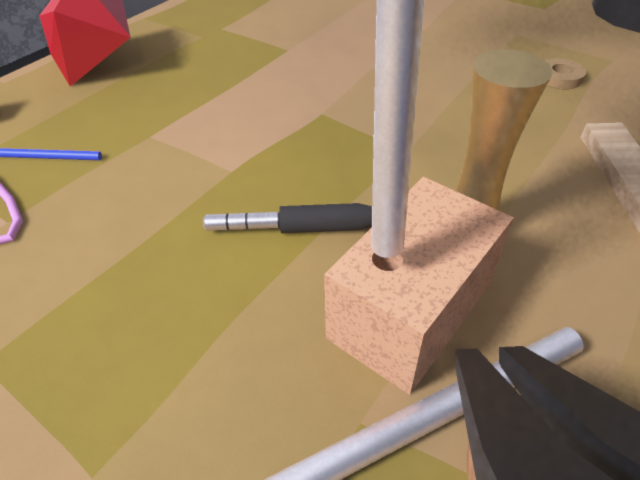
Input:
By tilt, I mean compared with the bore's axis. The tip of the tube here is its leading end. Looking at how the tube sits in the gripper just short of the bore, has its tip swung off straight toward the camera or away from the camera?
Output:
Its tip has swung 3° toward the camera.
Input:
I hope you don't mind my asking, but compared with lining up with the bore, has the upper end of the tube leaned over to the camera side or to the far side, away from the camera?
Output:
Far side
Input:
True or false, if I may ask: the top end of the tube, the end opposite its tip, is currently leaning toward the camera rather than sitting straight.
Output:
False
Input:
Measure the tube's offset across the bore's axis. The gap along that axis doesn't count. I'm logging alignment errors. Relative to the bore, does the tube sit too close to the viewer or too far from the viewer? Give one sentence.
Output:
It sits too close to the viewer.
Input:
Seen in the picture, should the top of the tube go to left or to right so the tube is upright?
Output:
right
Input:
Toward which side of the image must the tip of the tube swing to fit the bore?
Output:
Left
